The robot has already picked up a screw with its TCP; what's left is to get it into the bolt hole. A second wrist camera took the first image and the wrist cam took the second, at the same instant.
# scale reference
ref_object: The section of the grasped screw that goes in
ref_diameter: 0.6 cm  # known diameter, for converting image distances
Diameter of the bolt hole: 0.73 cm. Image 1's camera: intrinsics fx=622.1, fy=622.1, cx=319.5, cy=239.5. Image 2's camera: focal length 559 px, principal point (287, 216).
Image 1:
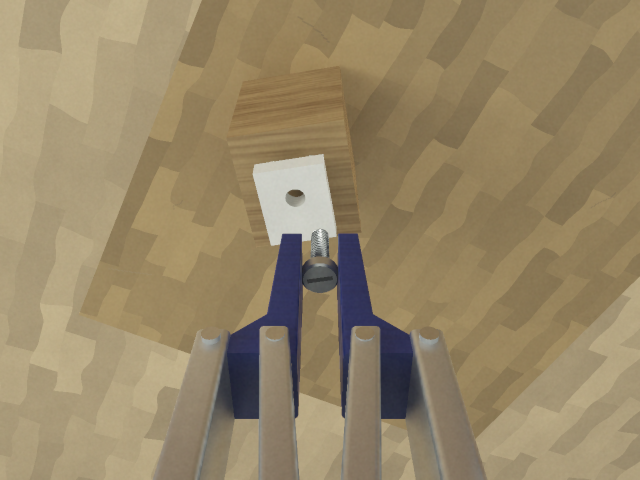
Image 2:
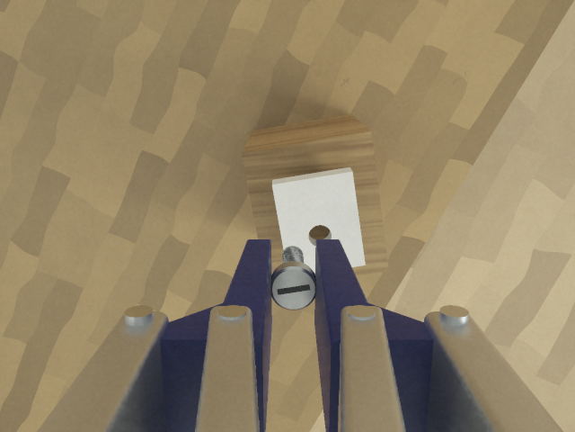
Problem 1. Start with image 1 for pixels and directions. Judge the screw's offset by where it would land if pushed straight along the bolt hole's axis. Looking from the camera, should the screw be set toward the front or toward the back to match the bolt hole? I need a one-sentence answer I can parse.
It should be set toward the front.
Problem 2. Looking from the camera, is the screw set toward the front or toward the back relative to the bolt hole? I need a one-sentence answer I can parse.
It is set toward the back.
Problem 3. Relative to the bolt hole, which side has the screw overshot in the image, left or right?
Right
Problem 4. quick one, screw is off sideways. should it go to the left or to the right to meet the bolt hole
to the left
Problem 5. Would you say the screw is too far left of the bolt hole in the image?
No
